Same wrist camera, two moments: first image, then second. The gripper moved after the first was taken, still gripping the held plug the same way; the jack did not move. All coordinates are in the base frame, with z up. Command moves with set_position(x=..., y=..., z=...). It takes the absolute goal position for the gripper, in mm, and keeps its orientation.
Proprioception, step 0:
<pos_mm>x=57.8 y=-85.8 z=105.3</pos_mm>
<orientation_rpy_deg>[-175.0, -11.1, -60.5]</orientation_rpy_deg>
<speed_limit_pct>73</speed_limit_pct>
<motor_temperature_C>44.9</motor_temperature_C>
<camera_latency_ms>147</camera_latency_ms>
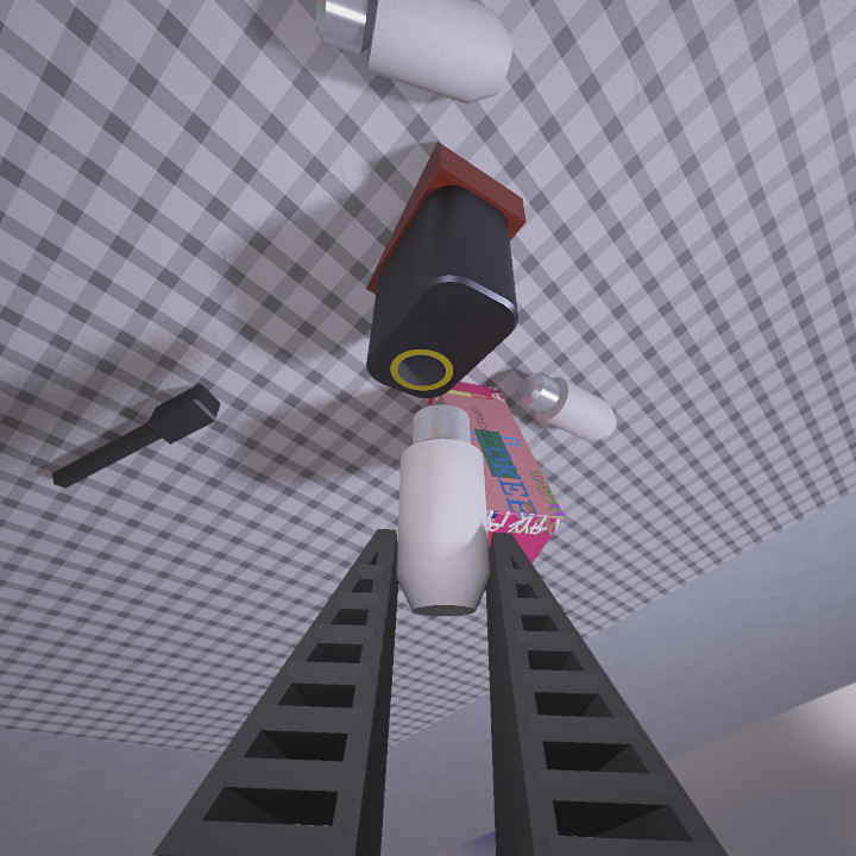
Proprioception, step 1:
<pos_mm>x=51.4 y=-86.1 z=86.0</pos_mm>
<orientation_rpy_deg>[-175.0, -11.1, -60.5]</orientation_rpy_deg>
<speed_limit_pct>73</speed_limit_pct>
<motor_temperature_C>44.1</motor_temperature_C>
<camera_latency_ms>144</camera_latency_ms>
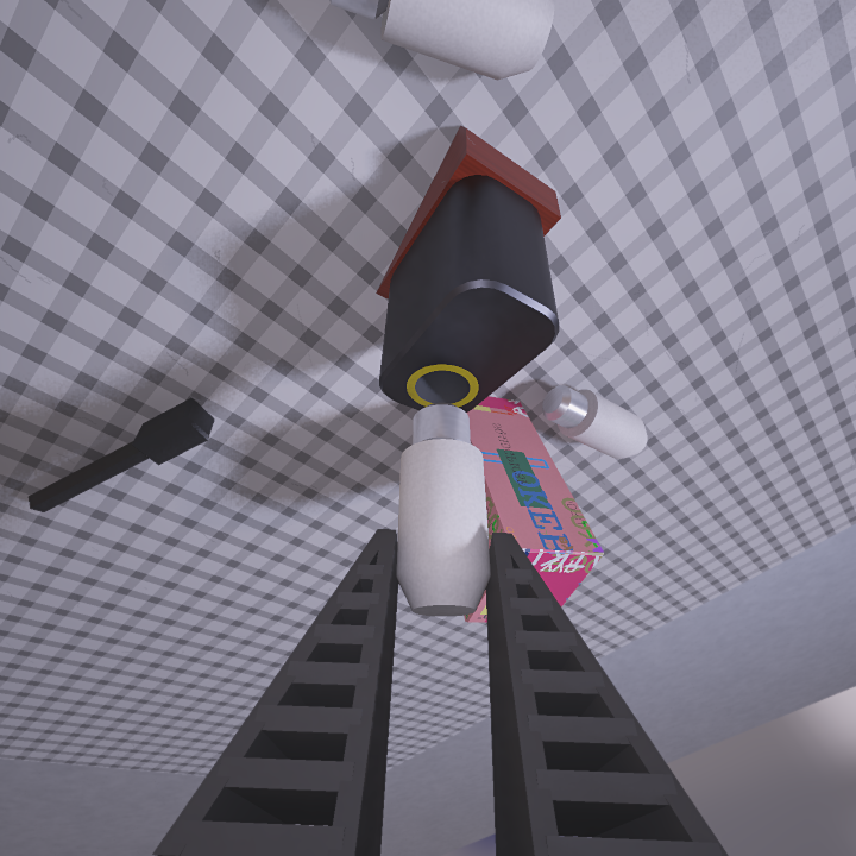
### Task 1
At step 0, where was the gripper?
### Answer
x=57.8 y=-85.8 z=105.3

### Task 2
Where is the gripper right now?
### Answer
x=51.4 y=-86.1 z=86.0

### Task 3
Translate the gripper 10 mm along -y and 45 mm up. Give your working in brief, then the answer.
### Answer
Now at x=51.4 y=-86.1 z=86.0
Move by x=0.0 y=-10.0 z=45.0
x: 51.4 + 0.0 = 51.4
y: -86.1 - 10.0 = -96.1
z: 86.0 + 45.0 = 131.0
=> set_position(x=51.4, y=-96.1, z=131.0)
